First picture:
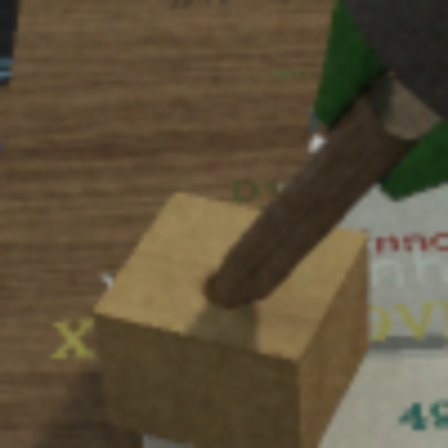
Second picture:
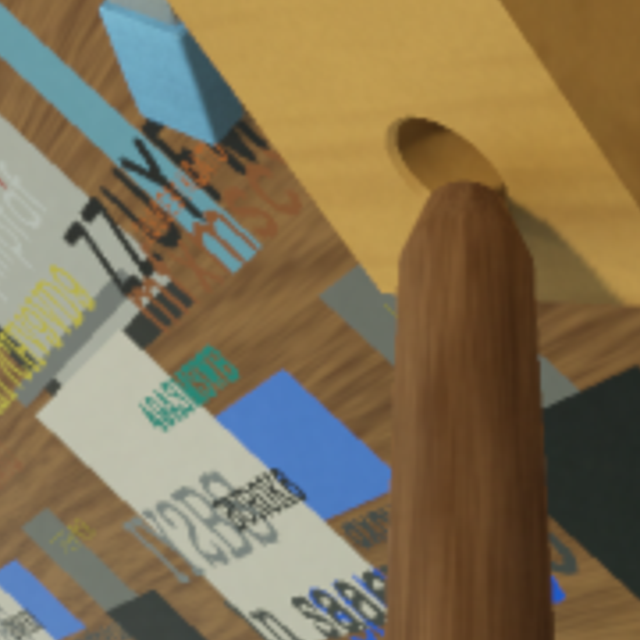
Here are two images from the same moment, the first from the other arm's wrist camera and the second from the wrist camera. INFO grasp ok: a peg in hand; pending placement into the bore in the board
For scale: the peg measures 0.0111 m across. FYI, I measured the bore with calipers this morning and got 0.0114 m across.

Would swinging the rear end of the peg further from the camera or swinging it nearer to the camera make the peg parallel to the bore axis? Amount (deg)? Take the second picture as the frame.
Further, 24 degrees
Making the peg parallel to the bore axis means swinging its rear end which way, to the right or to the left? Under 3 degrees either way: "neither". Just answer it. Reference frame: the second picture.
Left
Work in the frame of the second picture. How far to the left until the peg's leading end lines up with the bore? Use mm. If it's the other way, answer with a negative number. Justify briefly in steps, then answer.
Tip at [465, 212], bore at [446, 172]
Gap along the axis ≈ 2.1 mm
Pushed straight in, it lands at [478, 195]
Its miss has a component of 38.6 px to the right
Scale that way ≈ 11.82 px/mm
Offset = 38.6 / 11.82 = 3.3 mm
So: 3.3
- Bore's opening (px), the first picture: [231, 285]
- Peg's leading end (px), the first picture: [235, 288]
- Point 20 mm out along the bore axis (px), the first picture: [224, 201]
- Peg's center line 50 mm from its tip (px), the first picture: [350, 161]
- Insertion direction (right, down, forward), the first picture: [0.02, 0.73, 0.69]
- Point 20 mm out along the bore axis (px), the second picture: [314, 343]
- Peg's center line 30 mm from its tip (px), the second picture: [468, 509]
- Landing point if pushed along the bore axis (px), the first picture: [236, 296]
